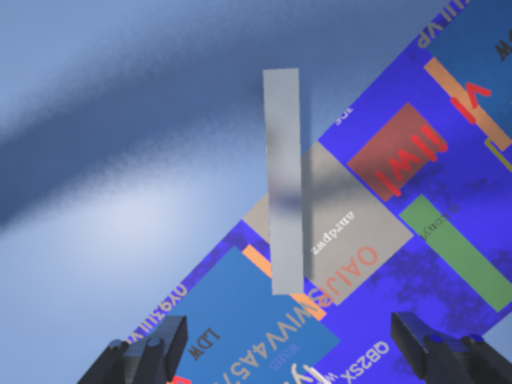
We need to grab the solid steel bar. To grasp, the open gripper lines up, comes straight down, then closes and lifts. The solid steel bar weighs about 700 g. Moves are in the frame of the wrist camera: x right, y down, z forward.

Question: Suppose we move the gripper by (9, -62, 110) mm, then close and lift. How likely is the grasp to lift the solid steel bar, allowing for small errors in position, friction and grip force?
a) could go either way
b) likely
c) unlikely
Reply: b
